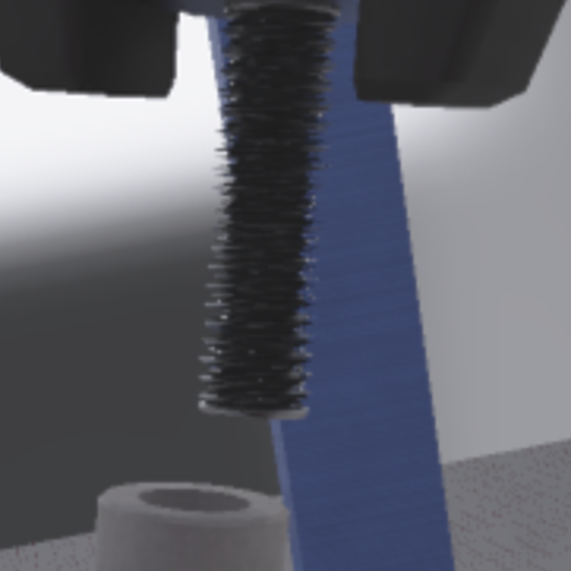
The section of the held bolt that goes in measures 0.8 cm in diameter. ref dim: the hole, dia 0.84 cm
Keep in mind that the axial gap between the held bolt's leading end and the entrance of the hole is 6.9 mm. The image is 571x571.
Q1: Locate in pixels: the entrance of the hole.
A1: [193, 499]

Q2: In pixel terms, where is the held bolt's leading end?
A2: [253, 413]

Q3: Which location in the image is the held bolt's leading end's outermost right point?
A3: [307, 416]

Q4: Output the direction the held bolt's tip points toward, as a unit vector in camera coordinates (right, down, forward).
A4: [-0.05, 0.97, 0.25]

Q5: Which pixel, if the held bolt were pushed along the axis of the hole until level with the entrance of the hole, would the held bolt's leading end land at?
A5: [244, 508]

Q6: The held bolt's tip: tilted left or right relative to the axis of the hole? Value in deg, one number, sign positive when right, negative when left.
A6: 1

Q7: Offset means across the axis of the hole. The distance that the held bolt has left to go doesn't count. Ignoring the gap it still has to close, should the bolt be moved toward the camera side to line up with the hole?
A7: No

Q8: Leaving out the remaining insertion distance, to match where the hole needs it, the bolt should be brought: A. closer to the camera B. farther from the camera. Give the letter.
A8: B

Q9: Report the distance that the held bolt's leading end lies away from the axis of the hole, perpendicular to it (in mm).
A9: 4.2 mm
